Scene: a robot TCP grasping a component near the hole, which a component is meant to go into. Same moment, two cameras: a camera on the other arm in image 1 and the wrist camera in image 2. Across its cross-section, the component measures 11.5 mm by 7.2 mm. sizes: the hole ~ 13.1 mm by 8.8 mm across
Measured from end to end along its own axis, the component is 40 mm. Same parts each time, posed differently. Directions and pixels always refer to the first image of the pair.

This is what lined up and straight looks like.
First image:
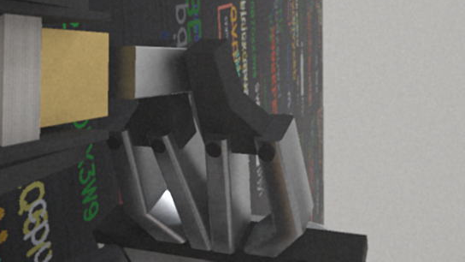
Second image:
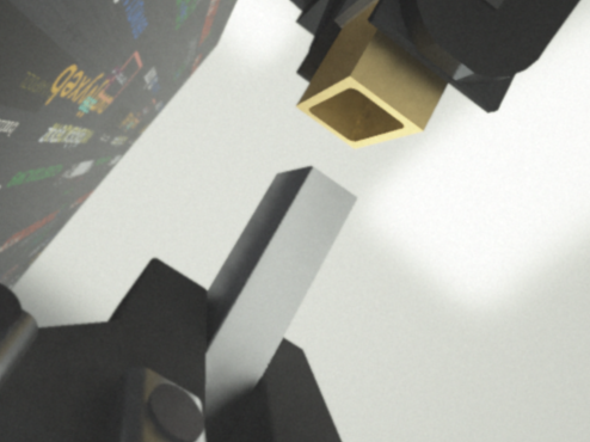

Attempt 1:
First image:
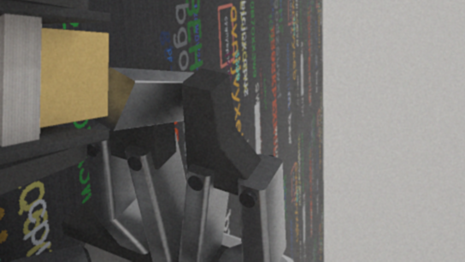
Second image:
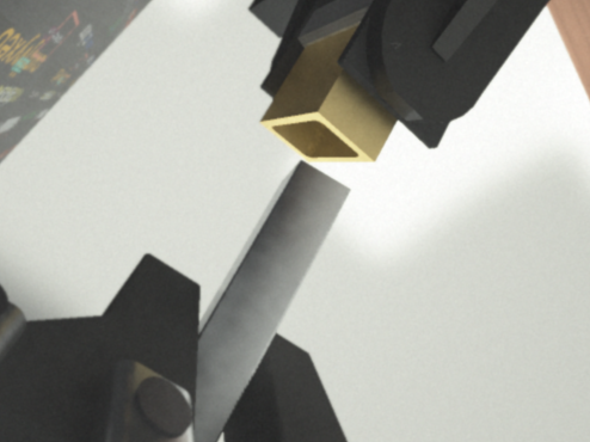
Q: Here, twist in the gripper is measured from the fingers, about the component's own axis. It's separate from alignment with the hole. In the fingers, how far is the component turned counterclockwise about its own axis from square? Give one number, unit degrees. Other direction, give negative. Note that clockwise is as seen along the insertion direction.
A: 13
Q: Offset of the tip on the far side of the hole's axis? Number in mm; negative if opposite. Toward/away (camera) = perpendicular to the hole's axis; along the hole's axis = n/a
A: -0.1

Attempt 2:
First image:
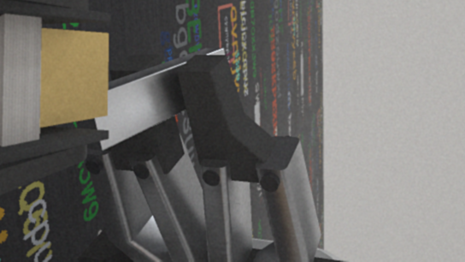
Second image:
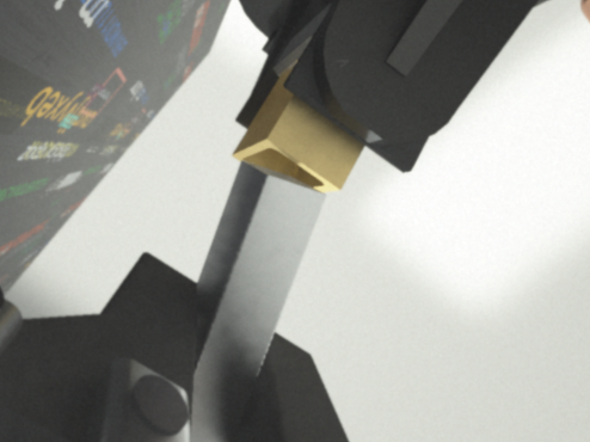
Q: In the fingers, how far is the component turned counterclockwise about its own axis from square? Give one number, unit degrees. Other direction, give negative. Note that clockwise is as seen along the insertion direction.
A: -4
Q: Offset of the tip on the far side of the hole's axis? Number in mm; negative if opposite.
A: 3.8

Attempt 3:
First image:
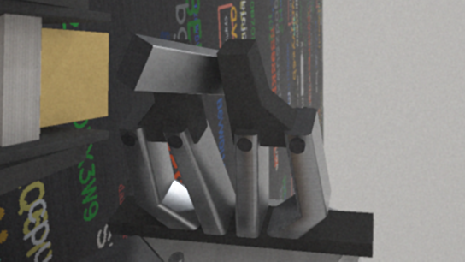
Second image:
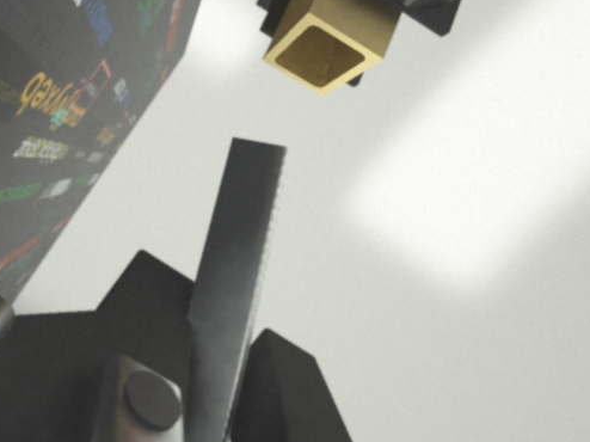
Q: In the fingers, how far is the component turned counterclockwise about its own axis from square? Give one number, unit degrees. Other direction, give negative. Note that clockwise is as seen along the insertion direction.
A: 26
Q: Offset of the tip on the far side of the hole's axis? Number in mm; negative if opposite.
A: 0.8

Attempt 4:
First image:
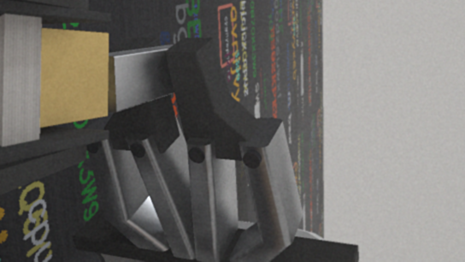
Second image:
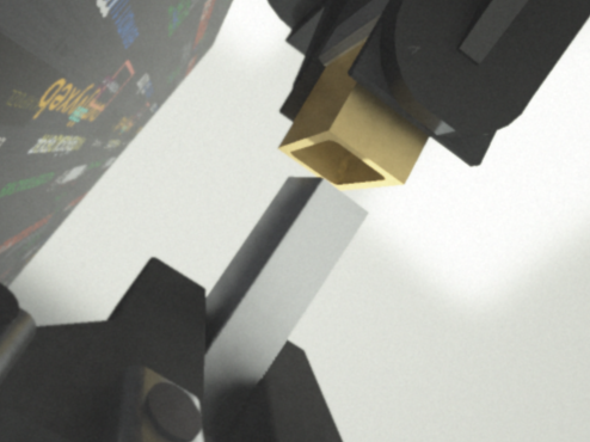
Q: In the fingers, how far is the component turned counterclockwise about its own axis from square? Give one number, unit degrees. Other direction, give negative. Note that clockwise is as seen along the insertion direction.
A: 0
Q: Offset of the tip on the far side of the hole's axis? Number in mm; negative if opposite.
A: 0.2

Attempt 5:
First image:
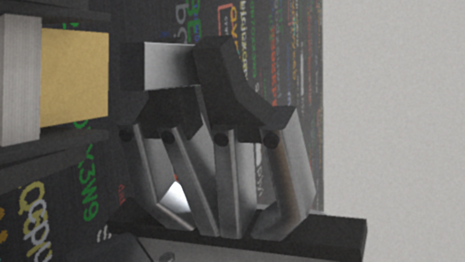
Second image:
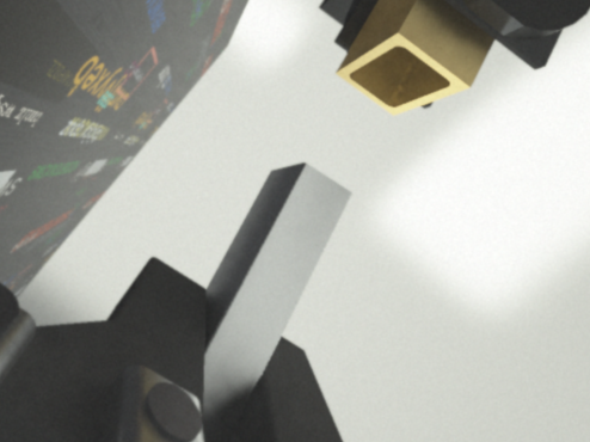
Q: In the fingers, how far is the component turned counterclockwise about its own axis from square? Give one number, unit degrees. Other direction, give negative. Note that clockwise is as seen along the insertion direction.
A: 0
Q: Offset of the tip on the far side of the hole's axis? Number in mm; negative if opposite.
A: 3.2
